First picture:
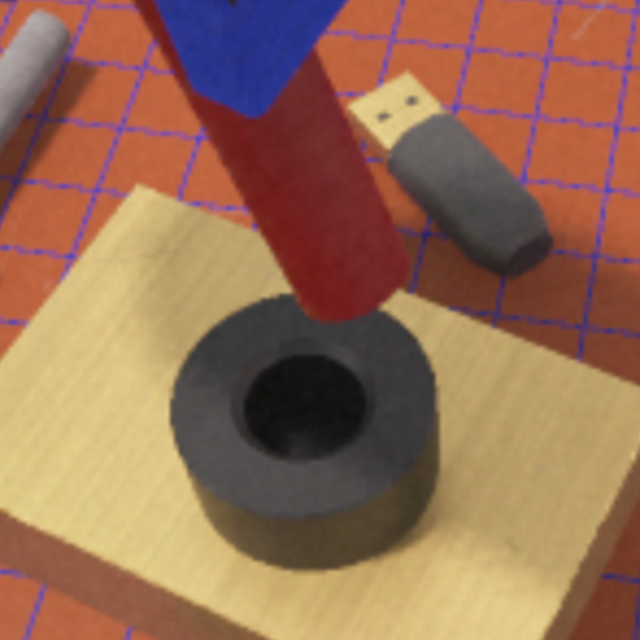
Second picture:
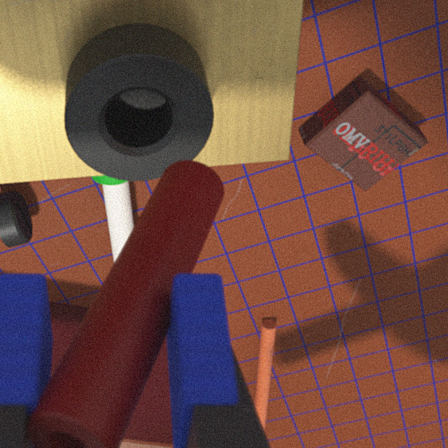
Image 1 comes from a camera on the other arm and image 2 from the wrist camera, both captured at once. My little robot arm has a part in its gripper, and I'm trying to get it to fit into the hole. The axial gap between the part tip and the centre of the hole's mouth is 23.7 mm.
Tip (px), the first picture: (354,279)
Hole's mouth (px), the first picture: (303,398)
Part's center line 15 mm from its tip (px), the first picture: (287,145)
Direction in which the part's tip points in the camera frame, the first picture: [0.32, 0.58, 0.74]
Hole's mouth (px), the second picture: (139,122)
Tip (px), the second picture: (192,187)
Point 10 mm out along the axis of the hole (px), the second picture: (141,151)
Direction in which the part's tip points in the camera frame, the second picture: [0.36, -0.59, 0.72]
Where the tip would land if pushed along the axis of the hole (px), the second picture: (179,114)
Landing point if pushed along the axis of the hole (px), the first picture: (372,416)

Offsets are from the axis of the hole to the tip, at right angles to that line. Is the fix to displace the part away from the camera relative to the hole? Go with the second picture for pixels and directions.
Yes

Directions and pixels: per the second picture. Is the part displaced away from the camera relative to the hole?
No

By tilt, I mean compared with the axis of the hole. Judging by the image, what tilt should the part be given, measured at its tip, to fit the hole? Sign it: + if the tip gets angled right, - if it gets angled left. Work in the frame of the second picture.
-21°

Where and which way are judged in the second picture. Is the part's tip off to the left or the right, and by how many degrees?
The right, 21°

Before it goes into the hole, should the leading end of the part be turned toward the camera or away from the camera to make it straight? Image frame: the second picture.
toward

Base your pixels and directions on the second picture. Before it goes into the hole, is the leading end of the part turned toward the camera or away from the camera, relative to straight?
away
